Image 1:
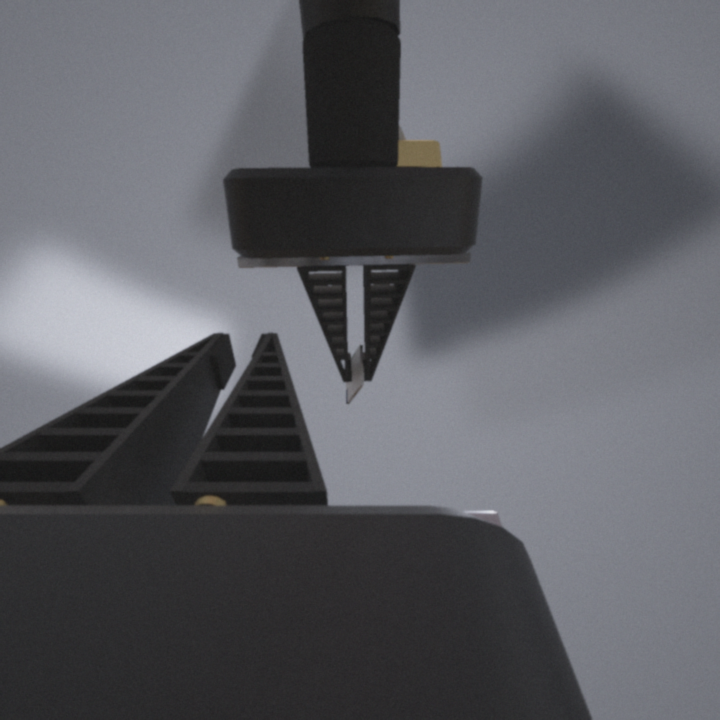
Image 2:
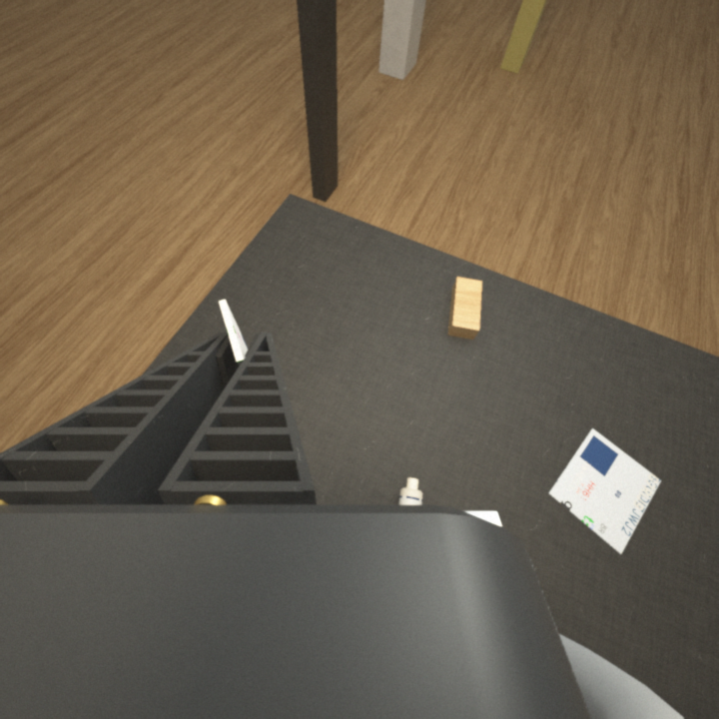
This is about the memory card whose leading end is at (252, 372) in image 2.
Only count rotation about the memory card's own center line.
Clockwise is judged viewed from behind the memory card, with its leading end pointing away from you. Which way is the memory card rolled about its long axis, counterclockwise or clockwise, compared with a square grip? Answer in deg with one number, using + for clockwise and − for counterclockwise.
-22
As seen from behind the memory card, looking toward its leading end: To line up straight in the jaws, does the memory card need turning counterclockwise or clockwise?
clockwise
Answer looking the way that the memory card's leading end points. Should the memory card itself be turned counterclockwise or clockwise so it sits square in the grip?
clockwise
